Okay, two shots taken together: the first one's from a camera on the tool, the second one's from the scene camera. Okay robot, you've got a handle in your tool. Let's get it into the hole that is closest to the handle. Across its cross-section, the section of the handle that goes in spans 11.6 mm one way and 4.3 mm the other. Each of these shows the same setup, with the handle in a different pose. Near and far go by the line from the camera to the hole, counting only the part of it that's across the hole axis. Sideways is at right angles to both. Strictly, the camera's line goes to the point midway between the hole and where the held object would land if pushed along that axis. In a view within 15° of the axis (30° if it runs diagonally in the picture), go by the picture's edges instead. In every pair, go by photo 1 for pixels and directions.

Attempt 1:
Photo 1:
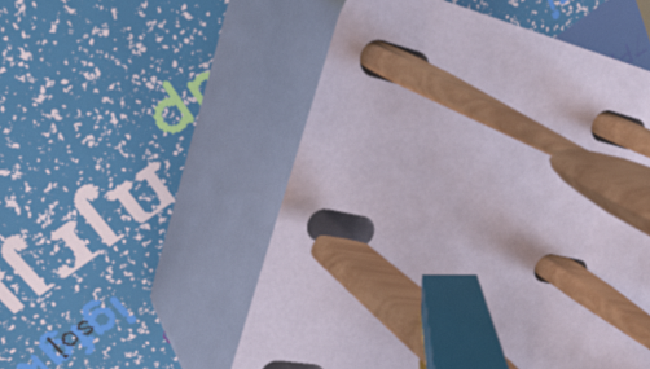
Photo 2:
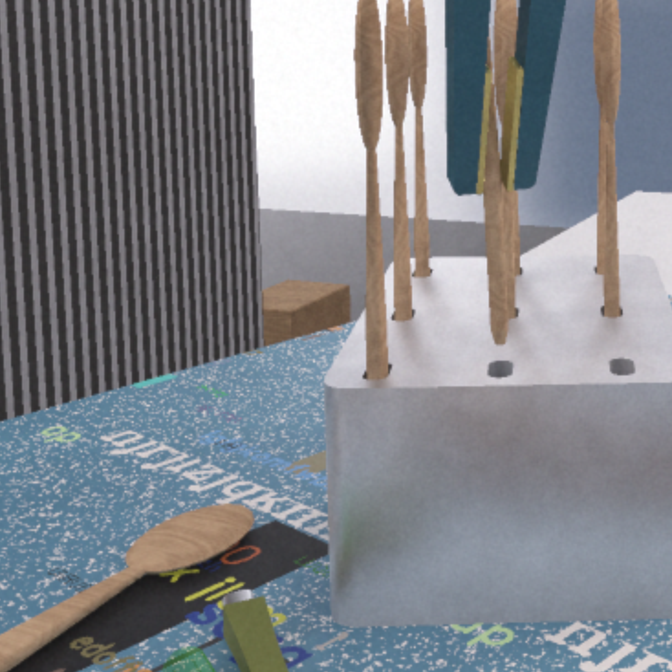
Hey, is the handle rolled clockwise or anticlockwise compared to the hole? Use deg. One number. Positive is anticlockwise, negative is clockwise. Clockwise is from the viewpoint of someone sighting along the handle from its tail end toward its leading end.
1
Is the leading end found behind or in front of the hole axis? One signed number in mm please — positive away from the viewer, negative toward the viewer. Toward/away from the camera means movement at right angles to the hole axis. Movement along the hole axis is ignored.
-4.2
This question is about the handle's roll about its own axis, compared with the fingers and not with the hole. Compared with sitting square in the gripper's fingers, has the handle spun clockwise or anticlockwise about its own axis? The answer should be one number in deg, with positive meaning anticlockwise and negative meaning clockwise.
-18
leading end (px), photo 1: (333, 244)
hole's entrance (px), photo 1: (341, 228)
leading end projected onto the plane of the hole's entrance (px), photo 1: (315, 226)

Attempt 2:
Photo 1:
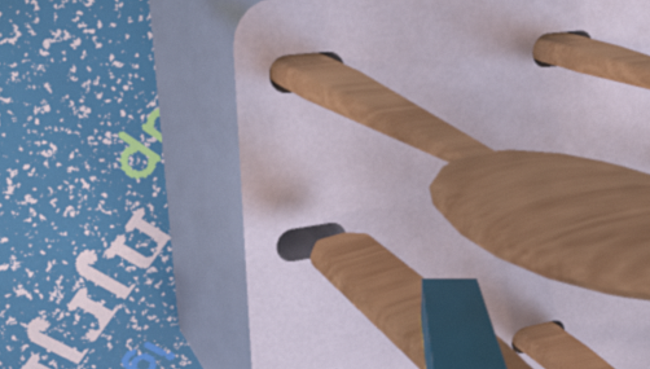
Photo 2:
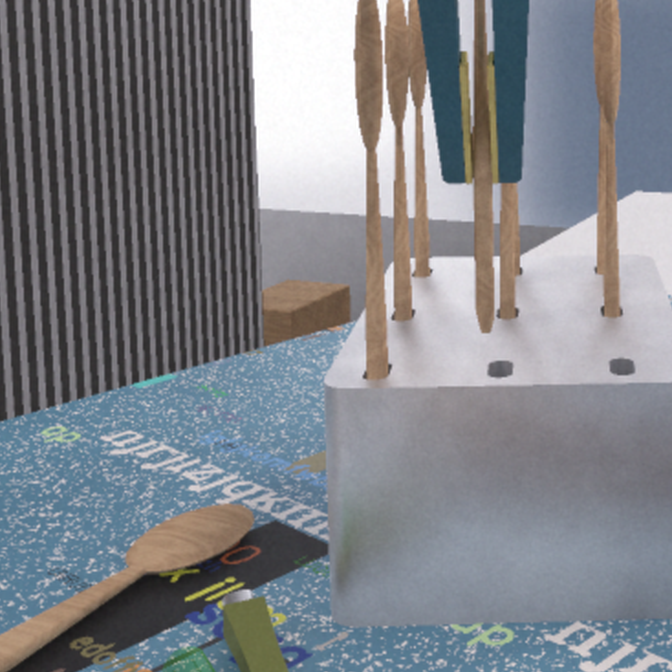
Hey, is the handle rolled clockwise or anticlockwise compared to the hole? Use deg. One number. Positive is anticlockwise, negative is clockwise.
7
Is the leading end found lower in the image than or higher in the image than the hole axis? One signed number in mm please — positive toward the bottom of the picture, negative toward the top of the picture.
-3.6
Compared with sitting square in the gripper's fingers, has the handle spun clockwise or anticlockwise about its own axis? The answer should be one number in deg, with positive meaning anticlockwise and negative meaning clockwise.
7
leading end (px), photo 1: (332, 242)
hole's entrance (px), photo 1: (311, 242)
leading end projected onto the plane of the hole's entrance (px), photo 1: (310, 223)

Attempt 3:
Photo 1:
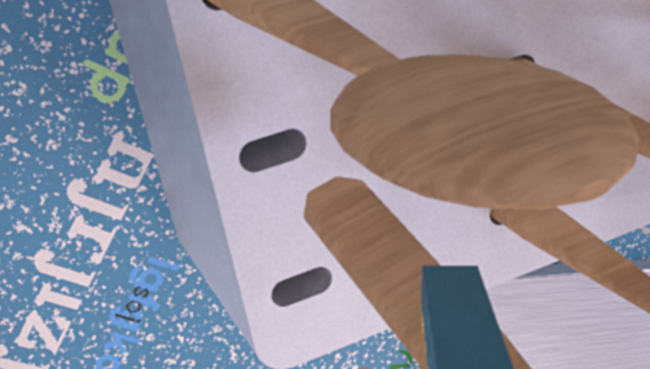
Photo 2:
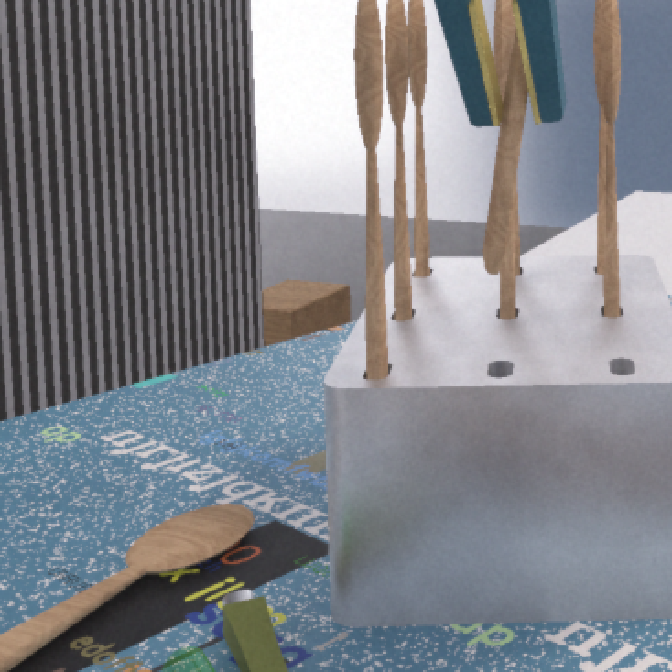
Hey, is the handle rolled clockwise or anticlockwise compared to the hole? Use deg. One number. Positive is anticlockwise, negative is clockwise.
13
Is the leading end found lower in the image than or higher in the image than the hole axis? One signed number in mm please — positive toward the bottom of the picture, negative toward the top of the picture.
-1.9
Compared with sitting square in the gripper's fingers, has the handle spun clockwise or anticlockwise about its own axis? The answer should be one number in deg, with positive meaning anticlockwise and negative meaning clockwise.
24
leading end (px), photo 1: (324, 189)
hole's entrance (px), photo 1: (273, 150)
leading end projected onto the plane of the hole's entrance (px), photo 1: (271, 141)

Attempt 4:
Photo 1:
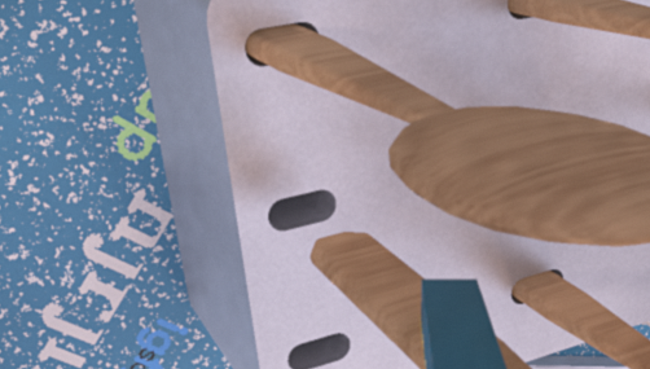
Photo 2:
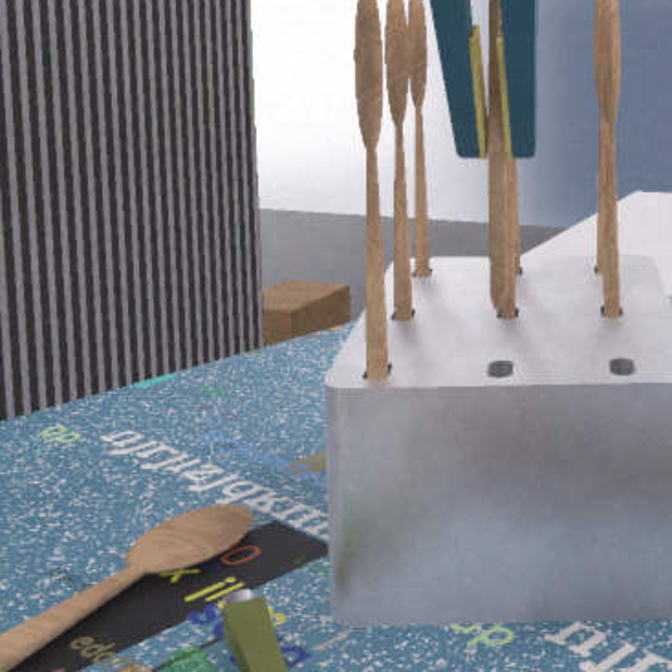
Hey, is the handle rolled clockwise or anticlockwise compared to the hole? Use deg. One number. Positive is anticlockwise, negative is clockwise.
0
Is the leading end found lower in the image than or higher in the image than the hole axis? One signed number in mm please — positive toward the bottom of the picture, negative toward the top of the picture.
0.1
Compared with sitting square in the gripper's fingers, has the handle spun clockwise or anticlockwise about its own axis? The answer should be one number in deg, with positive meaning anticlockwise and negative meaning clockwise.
5
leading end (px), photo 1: (332, 241)
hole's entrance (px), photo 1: (302, 210)
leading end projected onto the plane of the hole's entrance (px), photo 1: (298, 211)

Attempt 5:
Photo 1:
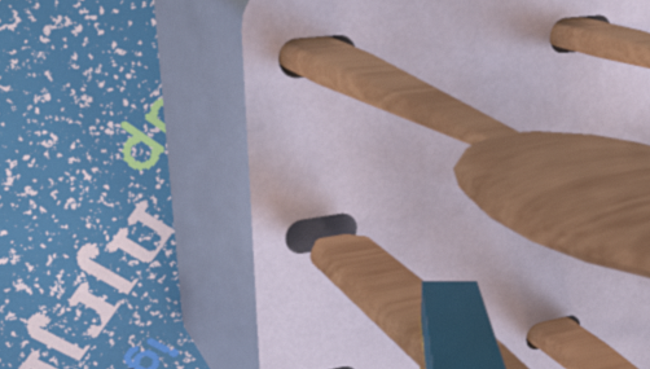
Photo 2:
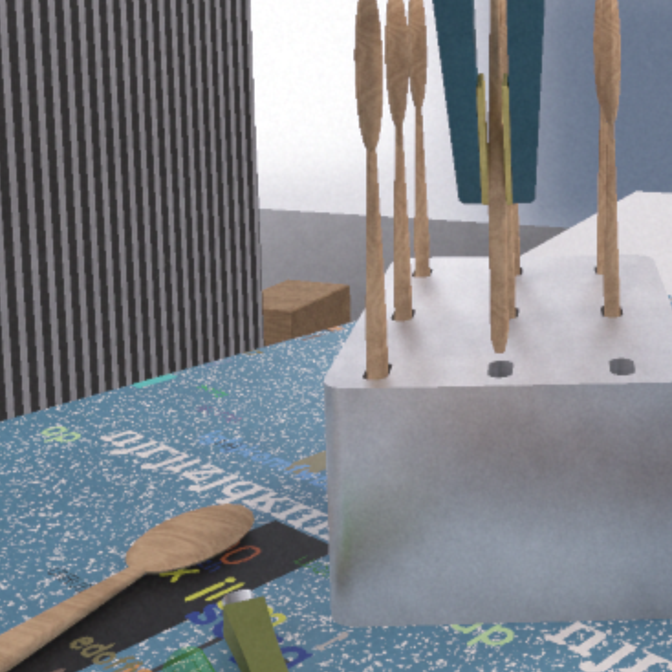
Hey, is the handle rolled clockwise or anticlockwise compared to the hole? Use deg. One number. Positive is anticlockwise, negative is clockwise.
0
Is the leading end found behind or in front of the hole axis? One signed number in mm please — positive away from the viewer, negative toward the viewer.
0.0
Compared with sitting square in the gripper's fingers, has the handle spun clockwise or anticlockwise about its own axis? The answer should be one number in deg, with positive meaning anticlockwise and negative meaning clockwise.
0
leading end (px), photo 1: (333, 243)
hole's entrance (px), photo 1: (321, 233)
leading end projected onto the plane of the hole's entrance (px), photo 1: (321, 233)
